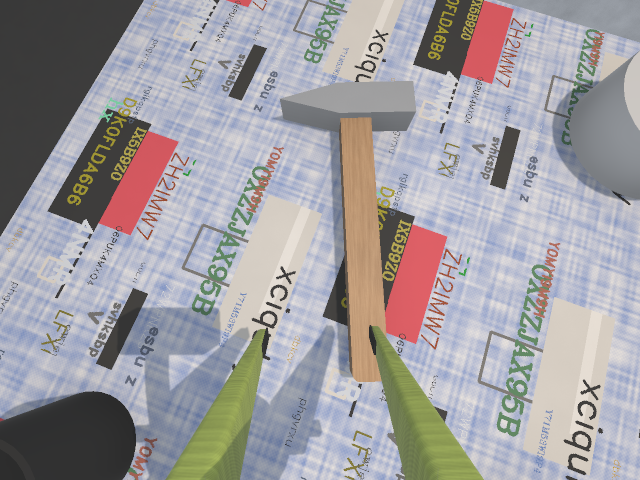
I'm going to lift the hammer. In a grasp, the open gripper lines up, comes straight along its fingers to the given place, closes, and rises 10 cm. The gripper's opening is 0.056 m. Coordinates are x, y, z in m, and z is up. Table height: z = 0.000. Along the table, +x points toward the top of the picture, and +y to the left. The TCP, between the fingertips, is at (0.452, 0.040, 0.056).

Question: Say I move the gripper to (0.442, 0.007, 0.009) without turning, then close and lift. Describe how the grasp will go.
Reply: It swings in the fingers, since they grip too far from its center of mass.
